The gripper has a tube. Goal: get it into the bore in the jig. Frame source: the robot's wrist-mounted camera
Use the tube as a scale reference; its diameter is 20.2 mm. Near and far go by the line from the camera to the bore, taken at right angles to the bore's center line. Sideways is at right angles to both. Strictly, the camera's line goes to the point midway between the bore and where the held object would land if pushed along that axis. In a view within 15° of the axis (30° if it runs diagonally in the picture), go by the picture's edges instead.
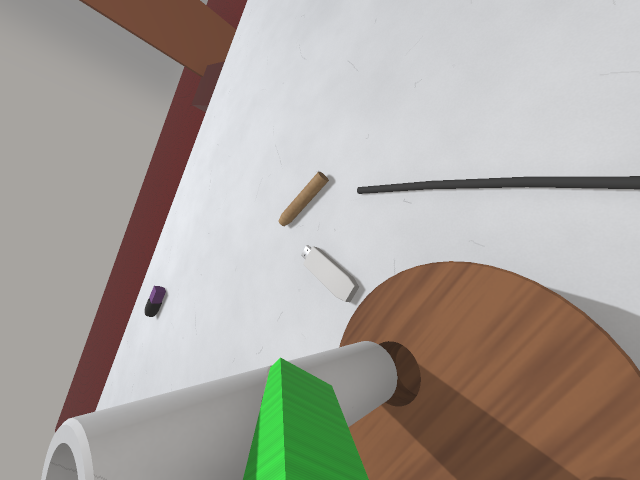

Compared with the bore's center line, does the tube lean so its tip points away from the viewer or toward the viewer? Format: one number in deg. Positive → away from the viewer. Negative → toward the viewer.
4.6
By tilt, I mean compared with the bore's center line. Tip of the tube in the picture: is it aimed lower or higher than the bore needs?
higher
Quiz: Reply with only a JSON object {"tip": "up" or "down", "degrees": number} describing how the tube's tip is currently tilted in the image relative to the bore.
{"tip": "up", "degrees": 6.6}
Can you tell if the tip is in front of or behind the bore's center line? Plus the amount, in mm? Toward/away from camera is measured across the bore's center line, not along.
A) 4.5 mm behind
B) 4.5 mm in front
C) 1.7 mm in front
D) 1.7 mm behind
A
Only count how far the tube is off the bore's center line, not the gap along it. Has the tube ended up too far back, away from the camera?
Yes
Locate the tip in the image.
(369, 371)
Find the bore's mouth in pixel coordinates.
(392, 372)
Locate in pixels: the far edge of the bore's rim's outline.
(368, 377)
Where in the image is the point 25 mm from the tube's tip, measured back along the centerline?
(327, 390)
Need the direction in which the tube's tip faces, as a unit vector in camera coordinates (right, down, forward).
[0.60, 0.15, 0.79]
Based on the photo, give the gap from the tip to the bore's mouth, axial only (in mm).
7.1 mm
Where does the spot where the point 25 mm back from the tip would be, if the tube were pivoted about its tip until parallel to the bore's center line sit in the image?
(319, 380)
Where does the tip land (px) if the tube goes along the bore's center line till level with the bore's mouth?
(380, 369)
